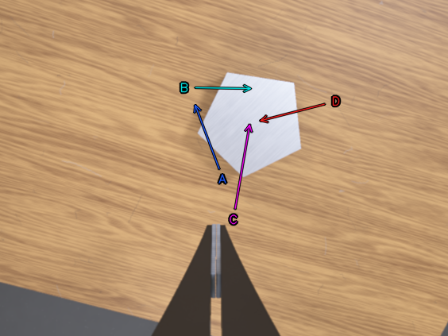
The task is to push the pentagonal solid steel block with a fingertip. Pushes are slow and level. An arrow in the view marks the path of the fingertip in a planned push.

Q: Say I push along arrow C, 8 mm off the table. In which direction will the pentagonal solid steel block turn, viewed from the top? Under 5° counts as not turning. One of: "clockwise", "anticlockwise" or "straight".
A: straight
